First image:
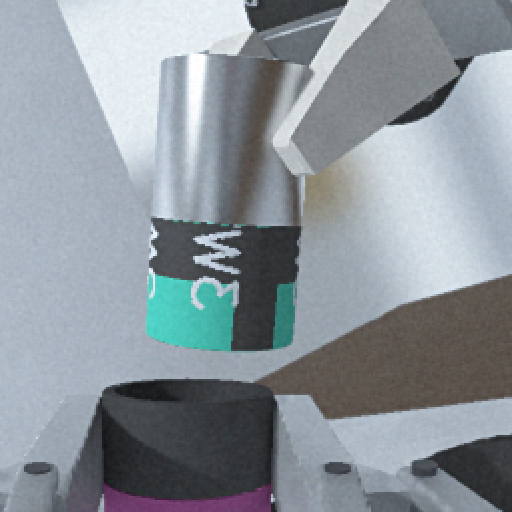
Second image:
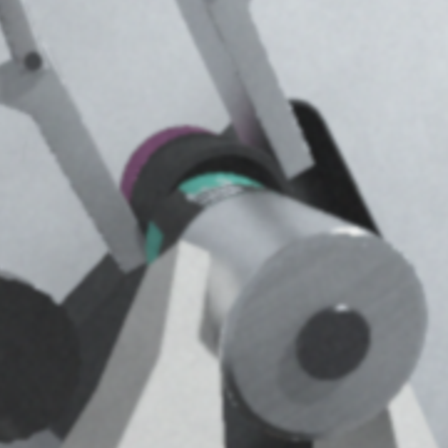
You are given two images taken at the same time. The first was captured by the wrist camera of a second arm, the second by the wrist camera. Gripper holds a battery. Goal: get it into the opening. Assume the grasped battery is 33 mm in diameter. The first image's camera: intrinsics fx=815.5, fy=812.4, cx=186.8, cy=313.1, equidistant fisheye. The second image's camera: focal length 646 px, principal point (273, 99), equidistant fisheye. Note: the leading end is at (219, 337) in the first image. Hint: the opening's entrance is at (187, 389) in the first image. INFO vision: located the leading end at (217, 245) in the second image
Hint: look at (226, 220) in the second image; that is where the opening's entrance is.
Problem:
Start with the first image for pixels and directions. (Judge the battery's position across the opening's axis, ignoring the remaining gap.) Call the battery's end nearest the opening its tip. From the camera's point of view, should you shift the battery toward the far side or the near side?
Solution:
The far side
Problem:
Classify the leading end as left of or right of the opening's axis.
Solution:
right
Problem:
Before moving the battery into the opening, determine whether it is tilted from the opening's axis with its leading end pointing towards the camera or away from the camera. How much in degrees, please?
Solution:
6° away
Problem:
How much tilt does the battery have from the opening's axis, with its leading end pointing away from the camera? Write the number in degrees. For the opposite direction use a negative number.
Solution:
+6
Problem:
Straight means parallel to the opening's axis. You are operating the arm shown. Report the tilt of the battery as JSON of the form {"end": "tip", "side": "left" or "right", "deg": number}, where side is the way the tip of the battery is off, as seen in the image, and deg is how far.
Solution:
{"end": "tip", "side": "left", "deg": 3}
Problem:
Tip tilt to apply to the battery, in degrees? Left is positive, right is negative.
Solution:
-3°
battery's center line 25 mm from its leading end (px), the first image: (226, 226)
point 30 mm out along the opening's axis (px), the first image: (187, 258)
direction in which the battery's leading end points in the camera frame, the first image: [-0.06, 0.98, 0.16]
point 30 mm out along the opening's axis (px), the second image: (280, 257)
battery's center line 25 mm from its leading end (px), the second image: (251, 275)
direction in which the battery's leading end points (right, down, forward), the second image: [-0.35, -0.02, 0.94]
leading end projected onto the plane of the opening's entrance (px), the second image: (199, 231)
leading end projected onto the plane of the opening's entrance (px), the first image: (219, 390)
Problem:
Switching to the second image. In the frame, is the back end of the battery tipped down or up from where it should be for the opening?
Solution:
up
